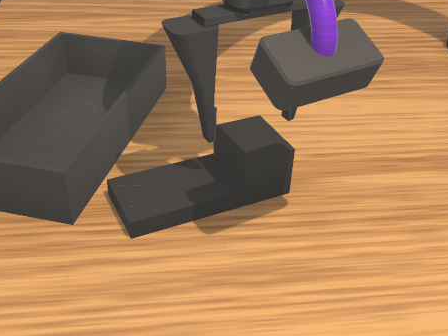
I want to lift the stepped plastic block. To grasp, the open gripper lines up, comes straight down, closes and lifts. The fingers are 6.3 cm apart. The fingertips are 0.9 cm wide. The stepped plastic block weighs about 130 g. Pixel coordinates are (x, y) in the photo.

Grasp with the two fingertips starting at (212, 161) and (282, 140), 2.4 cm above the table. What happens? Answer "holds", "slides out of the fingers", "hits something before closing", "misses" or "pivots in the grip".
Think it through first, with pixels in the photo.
Way in: clear.
The fingers overlap it by 1.6 cm from their tips.
Width at the pads: 4.0 cm
Once gripped, the pads press on it head-on.
Weight: about 130 g
Center of mass: (219, 173), 2.8 cm horizontally from the middle of where it's gripped
The pads can hold that.
Answer: holds
